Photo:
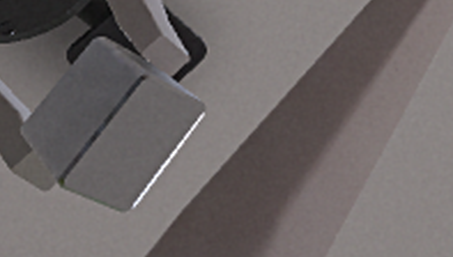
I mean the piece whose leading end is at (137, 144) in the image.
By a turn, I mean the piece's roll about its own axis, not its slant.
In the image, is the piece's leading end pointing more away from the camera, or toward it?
Toward

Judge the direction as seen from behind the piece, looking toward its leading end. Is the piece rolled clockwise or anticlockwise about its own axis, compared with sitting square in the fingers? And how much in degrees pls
Clockwise, 9 deg

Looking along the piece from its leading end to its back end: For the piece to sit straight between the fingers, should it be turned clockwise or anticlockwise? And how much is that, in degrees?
Clockwise, 9 deg

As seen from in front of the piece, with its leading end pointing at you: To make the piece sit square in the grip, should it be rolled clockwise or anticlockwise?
Clockwise
